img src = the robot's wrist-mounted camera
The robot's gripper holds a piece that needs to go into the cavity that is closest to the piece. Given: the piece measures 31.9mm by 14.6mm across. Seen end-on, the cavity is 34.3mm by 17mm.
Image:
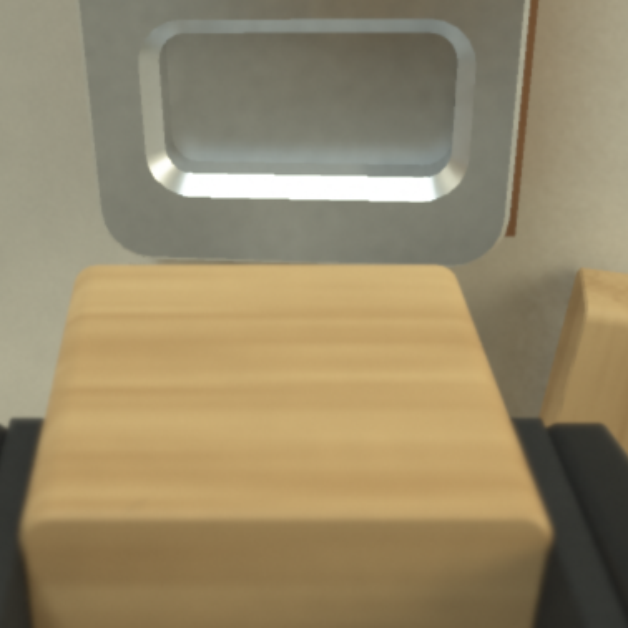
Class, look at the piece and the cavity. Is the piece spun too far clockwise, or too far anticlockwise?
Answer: clockwise

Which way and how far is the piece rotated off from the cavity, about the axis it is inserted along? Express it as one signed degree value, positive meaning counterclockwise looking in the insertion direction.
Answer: -3°

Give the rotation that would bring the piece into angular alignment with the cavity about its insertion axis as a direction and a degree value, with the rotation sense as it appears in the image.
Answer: anticlockwise 3 deg

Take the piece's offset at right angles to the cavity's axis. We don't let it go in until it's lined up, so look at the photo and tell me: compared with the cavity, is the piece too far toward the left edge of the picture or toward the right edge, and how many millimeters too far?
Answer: Toward the right edge, 2.6 mm

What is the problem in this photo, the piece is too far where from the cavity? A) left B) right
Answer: B

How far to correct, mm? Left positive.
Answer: 2.6 mm

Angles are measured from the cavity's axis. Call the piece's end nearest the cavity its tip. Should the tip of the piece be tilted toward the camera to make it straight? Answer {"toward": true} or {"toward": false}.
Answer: {"toward": true}

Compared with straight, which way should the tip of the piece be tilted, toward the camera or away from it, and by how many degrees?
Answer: Toward the camera, 4°

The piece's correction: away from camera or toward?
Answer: Toward the camera.

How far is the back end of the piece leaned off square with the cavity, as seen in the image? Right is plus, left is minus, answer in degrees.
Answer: 9°

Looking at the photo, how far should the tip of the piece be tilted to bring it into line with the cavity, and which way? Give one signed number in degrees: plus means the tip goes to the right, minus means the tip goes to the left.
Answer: 9°
